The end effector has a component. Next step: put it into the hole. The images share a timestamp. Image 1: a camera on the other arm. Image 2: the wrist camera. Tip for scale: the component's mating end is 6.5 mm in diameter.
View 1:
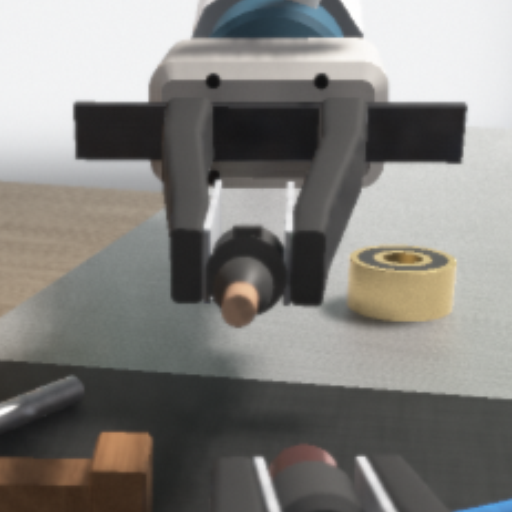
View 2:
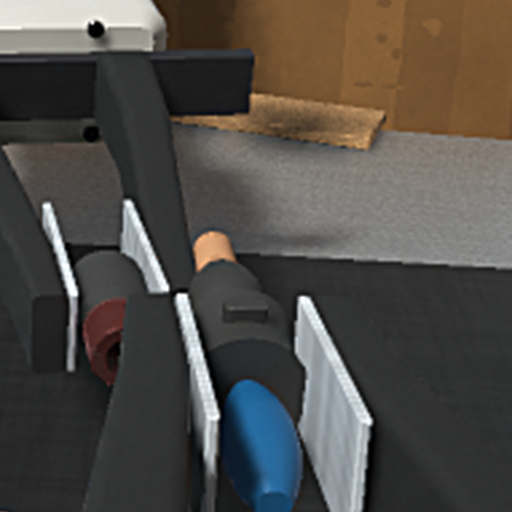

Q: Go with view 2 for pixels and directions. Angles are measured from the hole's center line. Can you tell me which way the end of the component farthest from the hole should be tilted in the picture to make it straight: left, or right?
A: Right
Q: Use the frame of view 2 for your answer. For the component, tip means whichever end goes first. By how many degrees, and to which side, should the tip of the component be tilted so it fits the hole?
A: 6° to the left
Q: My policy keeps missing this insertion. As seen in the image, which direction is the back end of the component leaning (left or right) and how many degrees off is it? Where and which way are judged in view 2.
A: Left, 6 degrees
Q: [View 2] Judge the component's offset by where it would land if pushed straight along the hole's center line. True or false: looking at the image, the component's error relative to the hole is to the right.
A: True
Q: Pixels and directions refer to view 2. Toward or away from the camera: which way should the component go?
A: Away from the camera
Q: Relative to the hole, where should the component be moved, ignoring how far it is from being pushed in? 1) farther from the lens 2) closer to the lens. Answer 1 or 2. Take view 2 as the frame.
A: 1
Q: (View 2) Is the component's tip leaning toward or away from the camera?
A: It's leaning away from the camera.
